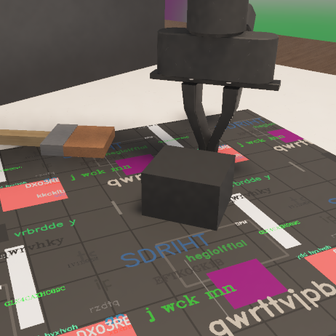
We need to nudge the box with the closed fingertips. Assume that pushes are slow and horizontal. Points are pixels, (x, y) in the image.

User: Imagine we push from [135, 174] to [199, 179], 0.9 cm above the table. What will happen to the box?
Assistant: It slides, and turns clockwise by about 45° (seen from above).
